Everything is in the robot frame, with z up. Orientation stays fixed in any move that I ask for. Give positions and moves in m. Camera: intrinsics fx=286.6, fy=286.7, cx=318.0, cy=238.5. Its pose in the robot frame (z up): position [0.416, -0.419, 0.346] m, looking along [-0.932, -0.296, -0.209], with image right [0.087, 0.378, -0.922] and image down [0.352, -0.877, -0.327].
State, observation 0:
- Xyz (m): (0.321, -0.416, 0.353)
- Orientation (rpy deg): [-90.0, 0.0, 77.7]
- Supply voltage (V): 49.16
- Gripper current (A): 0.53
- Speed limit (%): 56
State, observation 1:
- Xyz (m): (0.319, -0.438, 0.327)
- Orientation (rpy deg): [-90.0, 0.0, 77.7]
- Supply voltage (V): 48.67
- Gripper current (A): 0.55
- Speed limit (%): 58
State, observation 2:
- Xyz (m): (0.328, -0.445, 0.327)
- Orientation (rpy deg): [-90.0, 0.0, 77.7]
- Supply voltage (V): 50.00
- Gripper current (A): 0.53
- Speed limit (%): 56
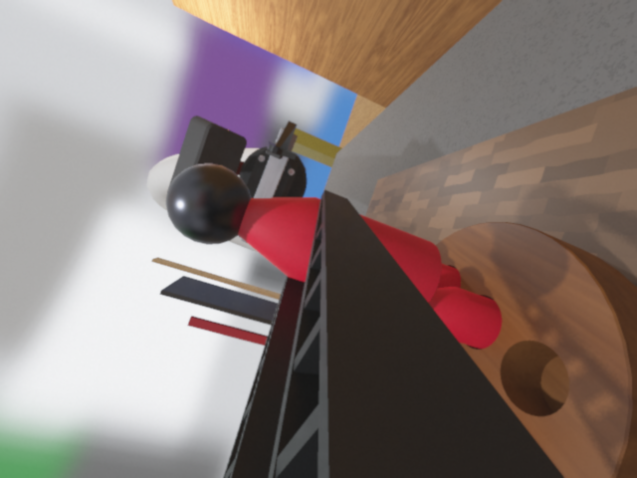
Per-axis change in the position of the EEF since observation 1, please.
(0.009, -0.007, 0.000)
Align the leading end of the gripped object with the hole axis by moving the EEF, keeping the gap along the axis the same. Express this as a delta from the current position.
(0.003, -0.022, 0.000)
